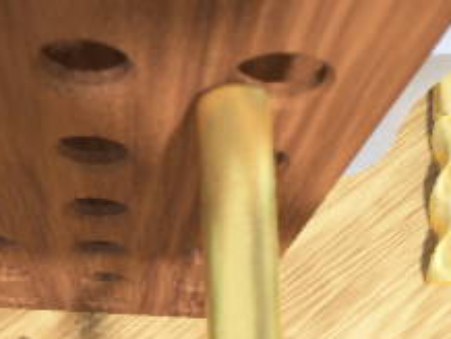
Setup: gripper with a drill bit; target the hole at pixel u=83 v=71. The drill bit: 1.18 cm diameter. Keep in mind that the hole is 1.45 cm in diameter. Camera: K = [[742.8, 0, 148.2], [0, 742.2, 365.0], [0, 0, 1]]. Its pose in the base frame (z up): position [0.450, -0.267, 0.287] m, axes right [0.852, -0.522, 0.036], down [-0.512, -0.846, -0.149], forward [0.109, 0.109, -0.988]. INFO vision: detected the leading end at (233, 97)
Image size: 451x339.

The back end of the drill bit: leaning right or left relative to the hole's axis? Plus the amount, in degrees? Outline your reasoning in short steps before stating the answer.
Leading end at (233, 97)
30 mm back along its center line: (241, 276)
If it were straight, that would be at (228, 274)
The difference has a component of 13.8 px right
At about 6.33 px/mm, that's 13.8 / 6.33 = 2.2 mm
Its back end leans asin(2.2 / 30) = 4° that way, so its leading end points left
Final answer: right, 4°
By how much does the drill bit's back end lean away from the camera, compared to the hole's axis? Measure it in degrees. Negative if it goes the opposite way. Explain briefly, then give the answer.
Leading end at (233, 97)
30 mm back along its center line: (241, 276)
If it were straight, that would be at (228, 274)
The difference has a component of 1.5 px away from the camera
At about 1.88 px/mm, that's 1.5 / 1.88 = 0.8 mm
Its back end leans asin(0.8 / 30) = 2° that way, so its leading end points towards the camera
Final answer: 2
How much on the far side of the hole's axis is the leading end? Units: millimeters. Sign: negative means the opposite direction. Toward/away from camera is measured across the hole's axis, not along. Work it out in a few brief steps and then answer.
Leading end at (233, 97), hole at (83, 71)
Gap along the axis ≈ 0.5 mm
Pushed straight in, it lands at (233, 94)
Its miss has a component of 16.0 px away from the camera
Scale that way ≈ 3.29 px/mm
Offset = 16.0 / 3.29 = 4.9 mm
Final answer: 4.9
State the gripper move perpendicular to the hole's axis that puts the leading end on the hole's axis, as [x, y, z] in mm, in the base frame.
[-20.2, 13.6, 4.2]
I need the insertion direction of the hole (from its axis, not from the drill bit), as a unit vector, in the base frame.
[0.56, 0.83, 0.00]
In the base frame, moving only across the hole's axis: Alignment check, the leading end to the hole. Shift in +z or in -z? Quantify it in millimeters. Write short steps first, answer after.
Move right ≈ -24.2 mm, along [0.83, -0.56, 0.03]
Move away from the camera ≈ -4.9 mm, along [0.02, -0.02, -1.00]
z: -24.2 × 0.03 + -4.9 × -1.0 = 4.2 mm
Final answer: +z, 4.2 mm
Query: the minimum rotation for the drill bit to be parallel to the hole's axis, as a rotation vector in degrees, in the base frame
[-1, 1, -4]
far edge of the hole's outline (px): (86, 94)
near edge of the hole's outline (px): (79, 44)
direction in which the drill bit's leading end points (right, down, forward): [-0.03, -0.99, 0.12]
